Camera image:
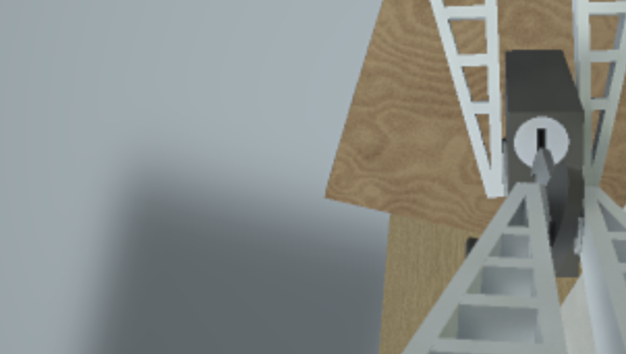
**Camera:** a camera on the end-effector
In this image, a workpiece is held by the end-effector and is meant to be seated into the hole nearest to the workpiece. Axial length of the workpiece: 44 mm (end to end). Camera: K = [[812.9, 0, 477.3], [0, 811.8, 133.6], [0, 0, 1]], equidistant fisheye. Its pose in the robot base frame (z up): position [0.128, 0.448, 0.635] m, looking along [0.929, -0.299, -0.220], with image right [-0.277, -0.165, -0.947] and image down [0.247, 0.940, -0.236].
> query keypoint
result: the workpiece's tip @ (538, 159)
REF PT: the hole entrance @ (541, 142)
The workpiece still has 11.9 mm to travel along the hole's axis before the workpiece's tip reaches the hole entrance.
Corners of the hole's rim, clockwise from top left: (536, 128), (546, 127), (546, 157), (536, 157)
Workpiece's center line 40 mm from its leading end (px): (560, 233)
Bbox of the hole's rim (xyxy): [536, 127, 546, 157]
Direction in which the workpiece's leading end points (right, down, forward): [-0.03, -0.33, 0.94]
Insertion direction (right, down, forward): [0.02, -0.33, 0.94]
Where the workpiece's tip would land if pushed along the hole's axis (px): (536, 142)

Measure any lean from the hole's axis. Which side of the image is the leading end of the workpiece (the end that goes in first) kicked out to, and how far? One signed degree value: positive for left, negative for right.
3°

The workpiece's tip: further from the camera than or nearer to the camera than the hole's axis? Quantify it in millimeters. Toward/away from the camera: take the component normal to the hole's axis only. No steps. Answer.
Nearer, 0.4 mm

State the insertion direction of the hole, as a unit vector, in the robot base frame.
[0.79, -0.60, -0.15]

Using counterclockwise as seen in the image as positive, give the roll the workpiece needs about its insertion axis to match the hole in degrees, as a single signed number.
19

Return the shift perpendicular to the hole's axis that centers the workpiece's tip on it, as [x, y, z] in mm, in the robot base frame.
[-0.3, -0.1, -1.3]

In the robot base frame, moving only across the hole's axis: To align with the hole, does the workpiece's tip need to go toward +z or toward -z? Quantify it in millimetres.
-z, 1.3 mm

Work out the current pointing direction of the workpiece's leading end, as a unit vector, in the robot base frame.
[0.80, -0.59, -0.10]

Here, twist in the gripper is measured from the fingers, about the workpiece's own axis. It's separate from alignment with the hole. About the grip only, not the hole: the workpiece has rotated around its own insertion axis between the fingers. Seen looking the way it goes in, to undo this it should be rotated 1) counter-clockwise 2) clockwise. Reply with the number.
1

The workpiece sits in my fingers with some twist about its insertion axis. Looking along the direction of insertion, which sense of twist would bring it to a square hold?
Counterclockwise

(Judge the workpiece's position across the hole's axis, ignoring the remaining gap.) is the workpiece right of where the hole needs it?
no

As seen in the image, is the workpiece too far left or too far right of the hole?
Too far left
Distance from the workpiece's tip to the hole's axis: 1.3 mm
